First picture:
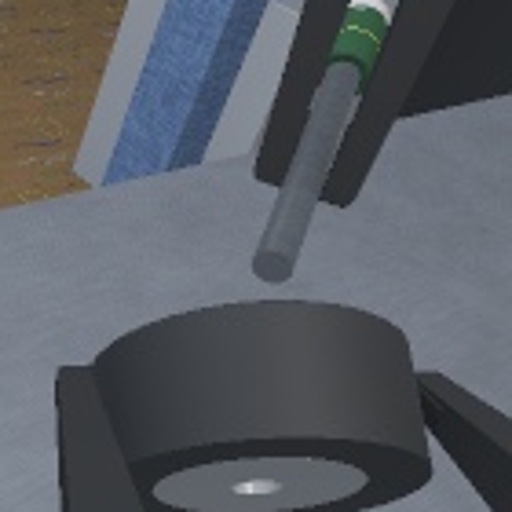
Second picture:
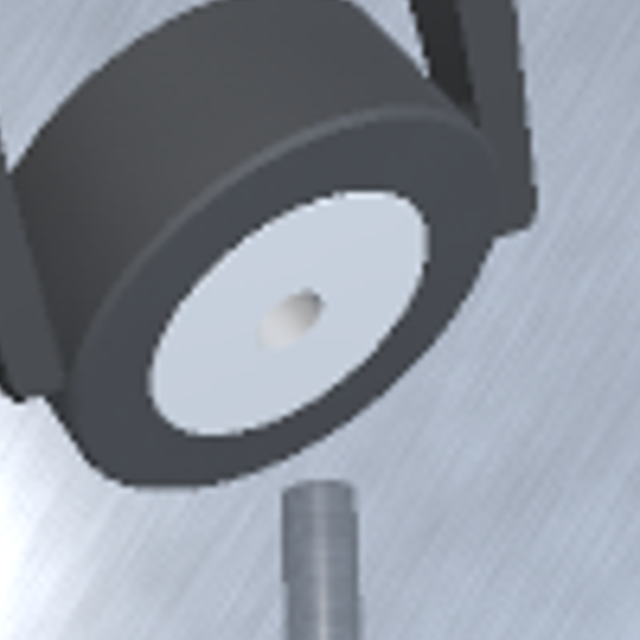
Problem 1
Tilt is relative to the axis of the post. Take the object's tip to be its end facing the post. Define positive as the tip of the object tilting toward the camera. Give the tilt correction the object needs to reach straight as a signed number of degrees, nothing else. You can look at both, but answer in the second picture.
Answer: -11
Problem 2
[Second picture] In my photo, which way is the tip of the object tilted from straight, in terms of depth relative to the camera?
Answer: Toward the camera
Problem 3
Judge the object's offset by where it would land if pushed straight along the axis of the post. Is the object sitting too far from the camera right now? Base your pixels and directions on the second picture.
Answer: Yes
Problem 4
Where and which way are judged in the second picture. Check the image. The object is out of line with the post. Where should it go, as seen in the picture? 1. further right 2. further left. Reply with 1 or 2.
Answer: 1
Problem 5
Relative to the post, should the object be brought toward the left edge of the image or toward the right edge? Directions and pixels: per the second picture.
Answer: It should be brought toward the right edge.
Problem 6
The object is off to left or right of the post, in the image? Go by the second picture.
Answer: Left
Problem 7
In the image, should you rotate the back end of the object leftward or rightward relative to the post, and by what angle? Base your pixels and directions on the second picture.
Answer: Rightward, 29°
